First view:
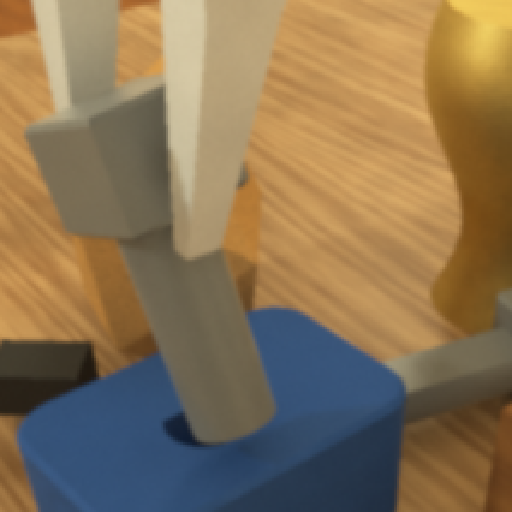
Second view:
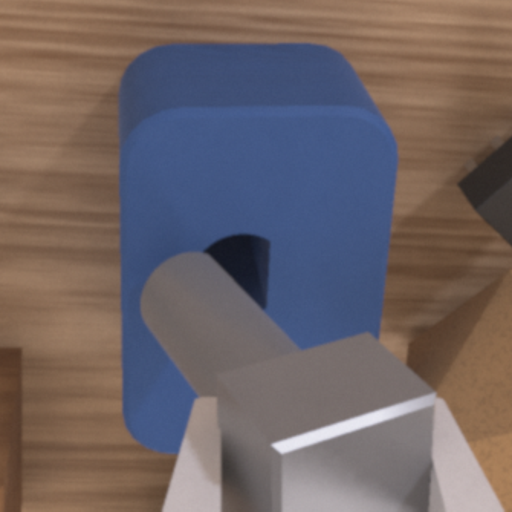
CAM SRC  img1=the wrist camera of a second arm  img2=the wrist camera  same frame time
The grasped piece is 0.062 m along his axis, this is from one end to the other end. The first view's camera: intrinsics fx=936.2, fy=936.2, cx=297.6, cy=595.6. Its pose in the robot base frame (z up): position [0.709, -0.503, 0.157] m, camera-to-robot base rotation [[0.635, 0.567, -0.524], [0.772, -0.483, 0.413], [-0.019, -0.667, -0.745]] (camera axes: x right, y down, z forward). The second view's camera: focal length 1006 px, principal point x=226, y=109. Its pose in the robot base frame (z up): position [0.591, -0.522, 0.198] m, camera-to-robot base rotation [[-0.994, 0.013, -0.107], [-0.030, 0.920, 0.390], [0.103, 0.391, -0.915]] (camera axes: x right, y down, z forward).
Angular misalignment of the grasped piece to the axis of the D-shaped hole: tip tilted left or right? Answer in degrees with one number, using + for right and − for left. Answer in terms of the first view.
14
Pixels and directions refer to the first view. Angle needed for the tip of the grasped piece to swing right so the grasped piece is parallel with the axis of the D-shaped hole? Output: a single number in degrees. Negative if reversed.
-14
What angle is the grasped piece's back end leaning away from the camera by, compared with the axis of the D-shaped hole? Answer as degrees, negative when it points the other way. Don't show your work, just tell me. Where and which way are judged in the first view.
13
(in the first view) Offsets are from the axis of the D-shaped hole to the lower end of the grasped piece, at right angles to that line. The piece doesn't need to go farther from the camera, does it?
Yes, it does.
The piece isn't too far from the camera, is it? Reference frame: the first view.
No, it isn't.
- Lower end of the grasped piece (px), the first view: x=234, y=419
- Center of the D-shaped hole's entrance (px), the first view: x=206, y=419
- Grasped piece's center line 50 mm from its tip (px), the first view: x=142, y=171
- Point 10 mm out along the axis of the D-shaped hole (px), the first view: x=201, y=381
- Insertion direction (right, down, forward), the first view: [0.02, 0.67, 0.74]
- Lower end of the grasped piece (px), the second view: x=185, y=296
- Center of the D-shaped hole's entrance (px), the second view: x=240, y=276
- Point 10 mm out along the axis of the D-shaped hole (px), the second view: x=246, y=305
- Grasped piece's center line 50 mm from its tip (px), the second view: x=314, y=448
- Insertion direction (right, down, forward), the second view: [-0.10, -0.39, 0.91]
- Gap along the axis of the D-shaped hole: 6.4 mm
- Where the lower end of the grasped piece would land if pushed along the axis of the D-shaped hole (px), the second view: x=183, y=277
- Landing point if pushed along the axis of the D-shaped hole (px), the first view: x=236, y=444
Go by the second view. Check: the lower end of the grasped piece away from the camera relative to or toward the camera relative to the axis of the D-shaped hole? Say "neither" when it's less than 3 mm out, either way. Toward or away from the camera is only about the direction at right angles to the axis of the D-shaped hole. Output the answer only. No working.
neither
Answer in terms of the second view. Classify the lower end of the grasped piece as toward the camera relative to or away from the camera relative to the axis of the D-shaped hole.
Toward
